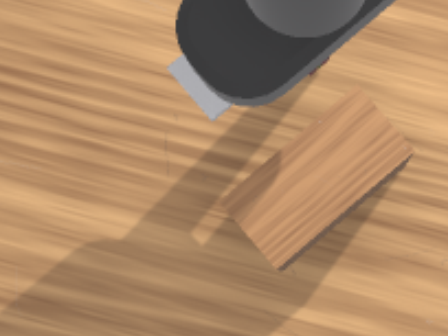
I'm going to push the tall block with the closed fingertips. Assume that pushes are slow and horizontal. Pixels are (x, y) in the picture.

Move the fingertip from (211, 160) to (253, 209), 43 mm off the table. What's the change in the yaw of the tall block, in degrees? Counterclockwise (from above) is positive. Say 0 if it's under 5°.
17
